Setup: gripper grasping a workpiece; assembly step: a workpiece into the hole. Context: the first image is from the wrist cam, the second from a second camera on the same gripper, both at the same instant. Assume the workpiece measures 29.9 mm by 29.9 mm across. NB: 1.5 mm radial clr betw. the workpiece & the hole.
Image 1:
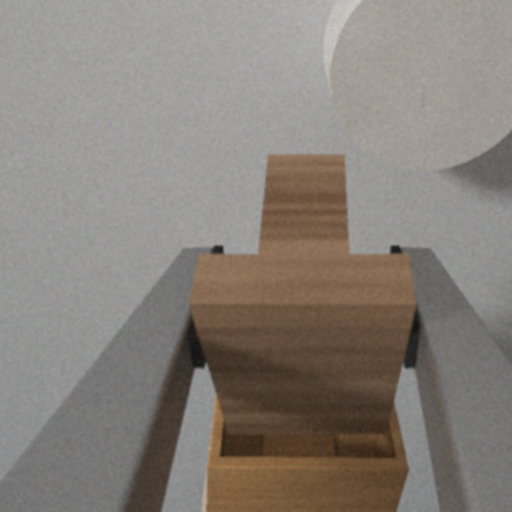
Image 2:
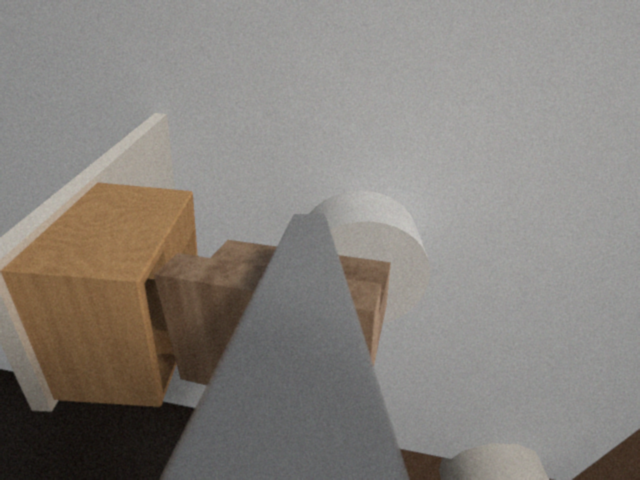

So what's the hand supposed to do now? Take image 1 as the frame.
Tilt the workpiece's back end 4° to the right and 16° further from the camera, pivoting on its leading end. Turn it 3° anticlockwise, as seen from its back end. Move the workpiece 1.4 mm nearer to the camera. Then push it straight in.
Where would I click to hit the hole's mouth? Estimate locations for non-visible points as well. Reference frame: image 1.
[306, 385]
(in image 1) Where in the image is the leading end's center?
[308, 360]
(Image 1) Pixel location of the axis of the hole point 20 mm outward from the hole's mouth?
[315, 313]
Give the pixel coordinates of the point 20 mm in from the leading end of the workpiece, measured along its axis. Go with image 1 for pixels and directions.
[307, 307]
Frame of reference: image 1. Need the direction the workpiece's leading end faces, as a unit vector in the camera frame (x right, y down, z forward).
[0.00, 0.71, 0.71]
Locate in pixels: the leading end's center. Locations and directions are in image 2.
[203, 291]
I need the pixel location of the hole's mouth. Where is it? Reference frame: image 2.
[178, 292]
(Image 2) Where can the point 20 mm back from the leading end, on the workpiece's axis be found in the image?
[279, 304]
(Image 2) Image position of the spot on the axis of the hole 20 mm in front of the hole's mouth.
[260, 299]
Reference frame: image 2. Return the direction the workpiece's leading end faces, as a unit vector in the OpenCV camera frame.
[-0.96, -0.13, 0.23]
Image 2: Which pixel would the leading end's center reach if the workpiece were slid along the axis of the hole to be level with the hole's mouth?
[179, 289]
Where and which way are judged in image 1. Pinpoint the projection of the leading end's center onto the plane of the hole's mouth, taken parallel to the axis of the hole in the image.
[306, 379]
